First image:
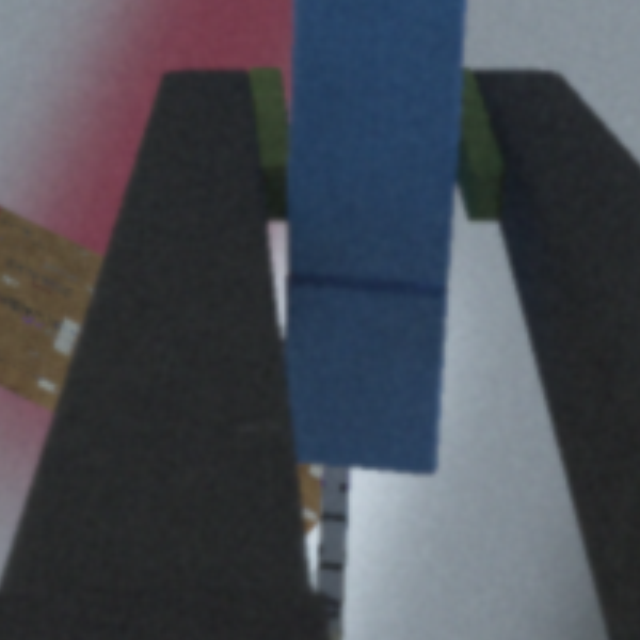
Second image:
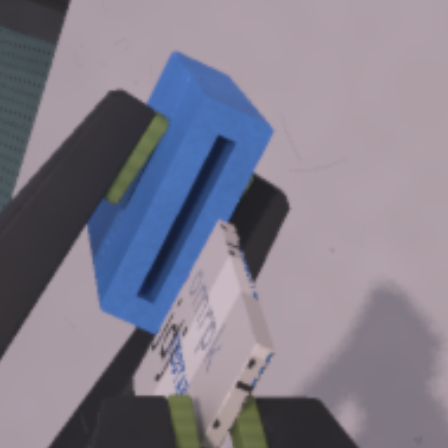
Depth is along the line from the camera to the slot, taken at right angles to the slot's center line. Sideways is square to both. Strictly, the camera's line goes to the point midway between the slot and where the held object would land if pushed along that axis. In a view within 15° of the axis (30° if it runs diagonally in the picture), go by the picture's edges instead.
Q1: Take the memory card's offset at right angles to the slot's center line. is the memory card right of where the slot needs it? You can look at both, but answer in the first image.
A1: no
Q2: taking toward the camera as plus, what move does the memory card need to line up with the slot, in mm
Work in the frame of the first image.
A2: -7.1 mm
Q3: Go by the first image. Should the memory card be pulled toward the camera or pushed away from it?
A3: pushed
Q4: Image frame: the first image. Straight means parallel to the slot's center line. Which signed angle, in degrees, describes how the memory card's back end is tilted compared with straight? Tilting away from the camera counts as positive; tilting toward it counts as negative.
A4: -5°
